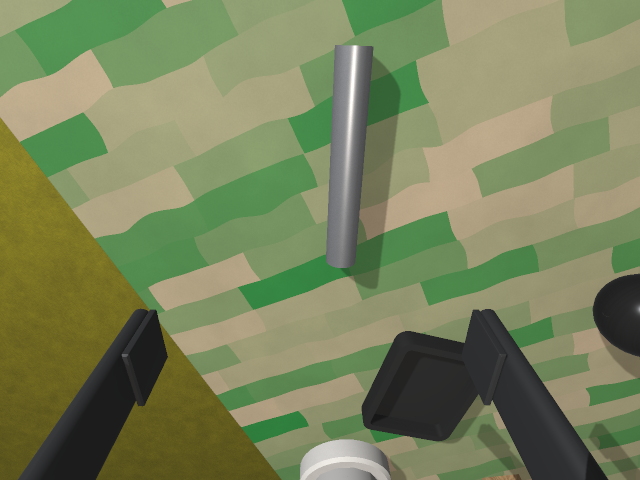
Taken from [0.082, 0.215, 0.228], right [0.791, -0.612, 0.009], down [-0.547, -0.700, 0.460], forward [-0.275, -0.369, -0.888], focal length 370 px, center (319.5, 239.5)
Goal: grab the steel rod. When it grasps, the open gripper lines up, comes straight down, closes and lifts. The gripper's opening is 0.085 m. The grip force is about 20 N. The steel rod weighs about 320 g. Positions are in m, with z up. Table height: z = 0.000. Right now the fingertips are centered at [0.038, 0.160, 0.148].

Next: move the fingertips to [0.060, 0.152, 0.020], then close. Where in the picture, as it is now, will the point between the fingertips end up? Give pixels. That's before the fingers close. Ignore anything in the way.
[354, 171]

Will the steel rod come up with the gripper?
No.

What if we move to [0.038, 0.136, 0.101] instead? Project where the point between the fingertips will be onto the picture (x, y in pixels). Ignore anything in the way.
[350, 290]

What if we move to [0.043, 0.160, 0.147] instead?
[327, 323]

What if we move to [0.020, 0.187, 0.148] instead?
[198, 302]

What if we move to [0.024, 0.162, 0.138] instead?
[274, 328]
